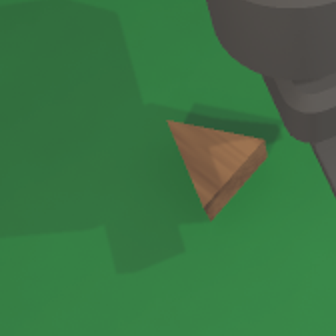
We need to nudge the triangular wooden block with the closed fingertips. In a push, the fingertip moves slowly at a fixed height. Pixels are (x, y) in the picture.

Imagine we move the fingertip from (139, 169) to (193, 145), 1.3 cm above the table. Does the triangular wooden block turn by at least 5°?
Yes.
